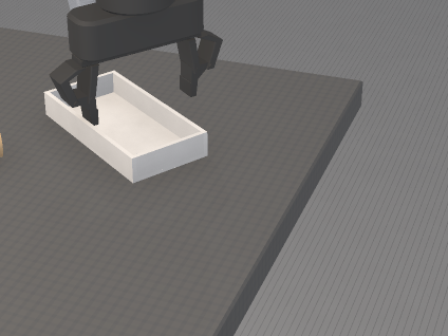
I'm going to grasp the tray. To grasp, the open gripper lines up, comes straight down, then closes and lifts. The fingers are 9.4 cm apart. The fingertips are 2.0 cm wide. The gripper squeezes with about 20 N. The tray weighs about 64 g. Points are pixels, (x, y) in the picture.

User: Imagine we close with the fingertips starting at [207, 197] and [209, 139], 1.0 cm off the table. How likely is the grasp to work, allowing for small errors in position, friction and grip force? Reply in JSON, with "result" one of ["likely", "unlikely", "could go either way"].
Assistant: {"result": "unlikely"}
